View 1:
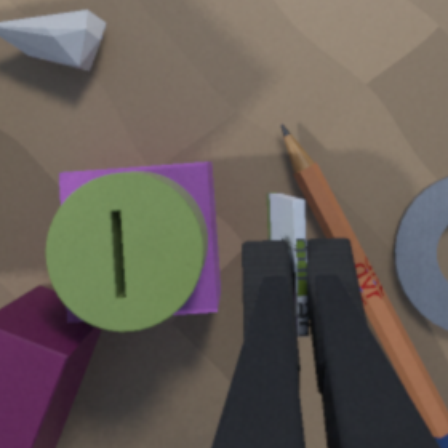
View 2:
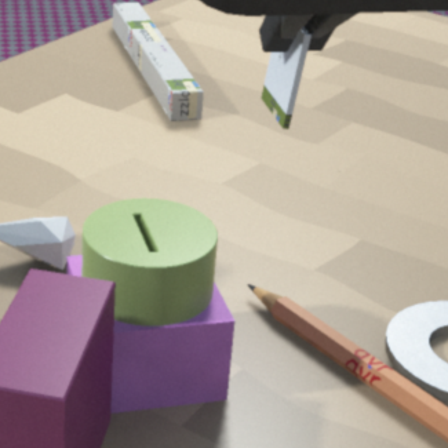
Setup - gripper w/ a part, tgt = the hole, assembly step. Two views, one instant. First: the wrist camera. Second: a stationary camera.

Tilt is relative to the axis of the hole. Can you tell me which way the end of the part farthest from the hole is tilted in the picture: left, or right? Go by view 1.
Right
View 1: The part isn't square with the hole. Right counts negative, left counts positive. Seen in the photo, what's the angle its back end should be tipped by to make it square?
7°
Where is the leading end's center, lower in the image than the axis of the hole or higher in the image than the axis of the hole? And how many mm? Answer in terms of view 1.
7.5 mm higher
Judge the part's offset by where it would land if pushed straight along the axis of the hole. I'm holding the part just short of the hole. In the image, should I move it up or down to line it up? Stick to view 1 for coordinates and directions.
down
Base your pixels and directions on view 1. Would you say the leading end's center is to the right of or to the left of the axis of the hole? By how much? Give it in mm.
42.2 mm right
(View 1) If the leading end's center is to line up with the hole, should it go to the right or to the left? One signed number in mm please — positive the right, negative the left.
-42.2
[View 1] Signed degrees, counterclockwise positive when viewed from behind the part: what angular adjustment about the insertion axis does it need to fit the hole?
+2
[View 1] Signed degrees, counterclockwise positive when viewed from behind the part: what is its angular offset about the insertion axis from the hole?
-2
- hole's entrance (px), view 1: [118, 254]
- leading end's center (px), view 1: [272, 245]
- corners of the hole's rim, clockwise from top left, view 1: [110, 211], [120, 210], [125, 298], [116, 298]
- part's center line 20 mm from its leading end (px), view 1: [289, 258]
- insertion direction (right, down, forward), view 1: [0.00, 0.05, 1.00]
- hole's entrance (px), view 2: [145, 232]
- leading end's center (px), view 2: [274, 113]
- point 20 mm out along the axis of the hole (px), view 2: [147, 178]
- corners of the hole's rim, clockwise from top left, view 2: [132, 213], [140, 213], [158, 251], [149, 251]
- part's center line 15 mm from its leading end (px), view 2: [284, 71]
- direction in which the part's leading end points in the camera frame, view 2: [-0.15, 0.90, 0.42]
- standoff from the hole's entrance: 38.2 mm
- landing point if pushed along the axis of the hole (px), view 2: [263, 215]
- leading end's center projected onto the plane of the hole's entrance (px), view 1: [267, 228]
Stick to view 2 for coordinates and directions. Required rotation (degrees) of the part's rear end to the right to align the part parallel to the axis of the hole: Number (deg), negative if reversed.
-6
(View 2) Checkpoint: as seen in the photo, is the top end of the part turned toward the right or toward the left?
right
